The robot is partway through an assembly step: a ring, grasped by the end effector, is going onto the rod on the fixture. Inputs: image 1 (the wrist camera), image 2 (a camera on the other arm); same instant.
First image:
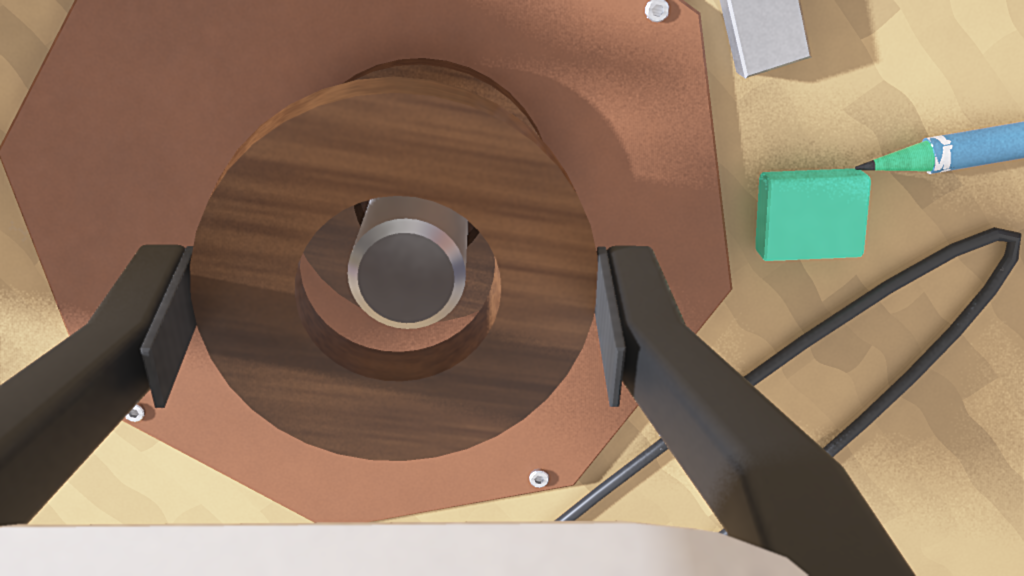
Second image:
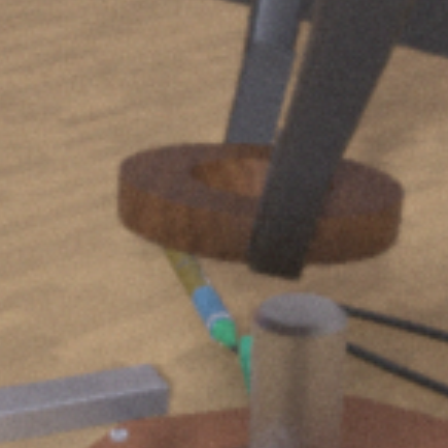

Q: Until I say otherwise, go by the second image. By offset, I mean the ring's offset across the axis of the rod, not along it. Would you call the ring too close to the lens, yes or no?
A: Yes
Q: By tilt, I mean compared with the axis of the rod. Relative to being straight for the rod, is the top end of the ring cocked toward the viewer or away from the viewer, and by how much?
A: Away from the viewer, 5°
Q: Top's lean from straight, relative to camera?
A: 5° away from the camera.
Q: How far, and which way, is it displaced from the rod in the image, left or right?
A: 9.7 mm left
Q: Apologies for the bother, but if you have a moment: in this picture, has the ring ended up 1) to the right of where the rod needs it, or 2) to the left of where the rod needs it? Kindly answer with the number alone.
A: 2
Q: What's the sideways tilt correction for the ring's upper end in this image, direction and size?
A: Left, 3°
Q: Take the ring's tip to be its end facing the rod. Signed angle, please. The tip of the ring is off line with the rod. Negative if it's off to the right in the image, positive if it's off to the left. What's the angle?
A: 3°
